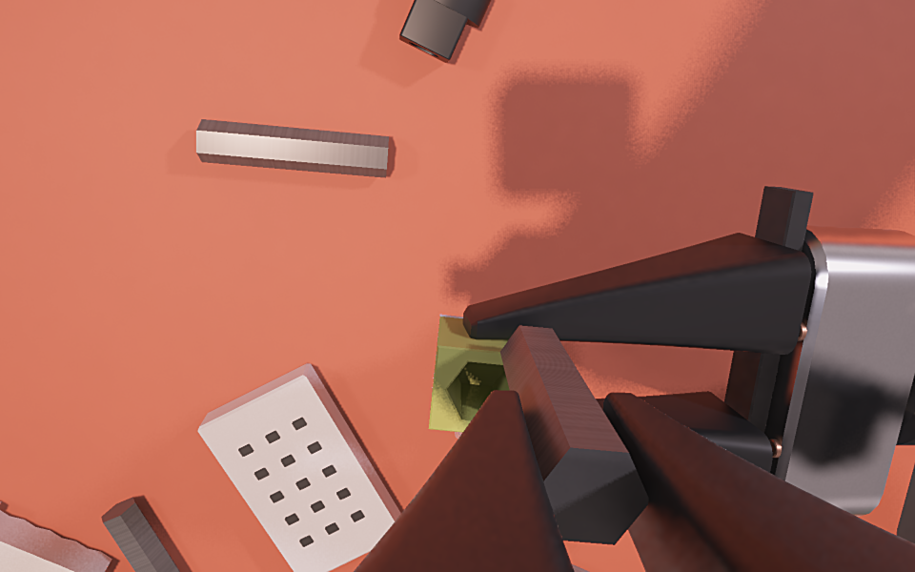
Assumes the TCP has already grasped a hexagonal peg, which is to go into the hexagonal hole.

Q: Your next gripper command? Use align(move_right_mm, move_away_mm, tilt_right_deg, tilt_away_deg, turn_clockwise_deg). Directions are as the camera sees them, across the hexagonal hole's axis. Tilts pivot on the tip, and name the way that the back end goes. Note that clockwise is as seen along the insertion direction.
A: align(-13.5, 9.3, -1, 3, 1)
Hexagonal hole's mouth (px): (482, 393)
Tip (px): (532, 354)
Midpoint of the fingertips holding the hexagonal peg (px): (559, 430)
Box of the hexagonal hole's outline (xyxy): [448, 362, 517, 423]
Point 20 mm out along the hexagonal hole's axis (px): (486, 430)
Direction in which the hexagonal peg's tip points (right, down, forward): [0.00, -0.18, 0.98]
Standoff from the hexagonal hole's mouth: 4.9 mm
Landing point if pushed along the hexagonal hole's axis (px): (530, 347)
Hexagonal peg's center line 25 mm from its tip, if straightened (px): (547, 398)
